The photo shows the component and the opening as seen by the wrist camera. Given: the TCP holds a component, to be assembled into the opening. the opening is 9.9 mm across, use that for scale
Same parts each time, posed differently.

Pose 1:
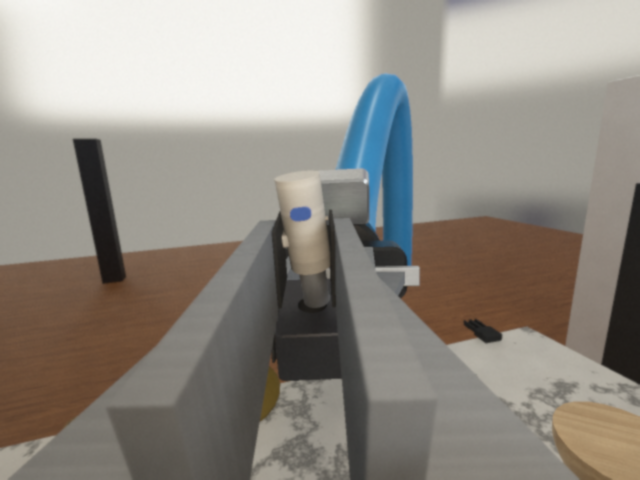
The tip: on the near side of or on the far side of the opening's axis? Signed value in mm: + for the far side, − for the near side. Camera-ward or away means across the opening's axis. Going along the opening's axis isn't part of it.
0.7
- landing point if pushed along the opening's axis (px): (317, 303)

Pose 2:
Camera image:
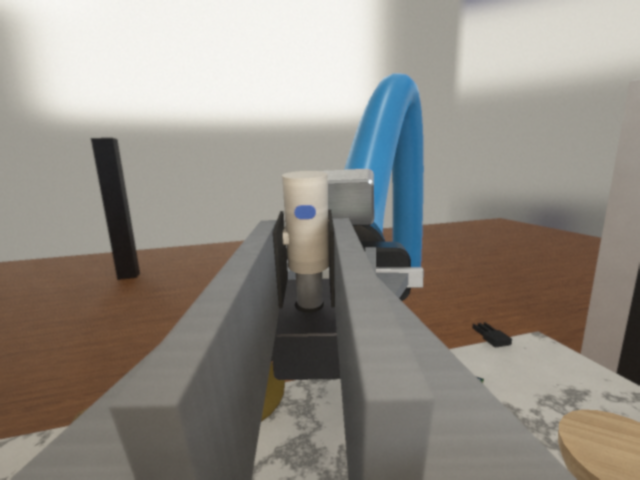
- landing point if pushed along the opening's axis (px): (310, 304)

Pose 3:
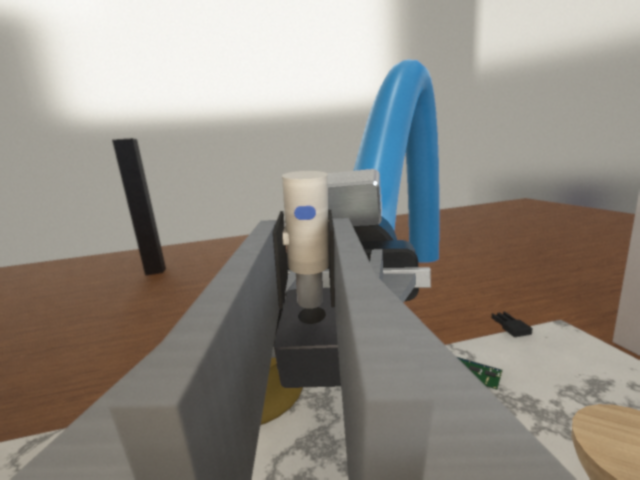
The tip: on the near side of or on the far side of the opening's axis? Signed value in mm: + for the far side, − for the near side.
-2.8
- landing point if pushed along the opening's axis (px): (312, 319)
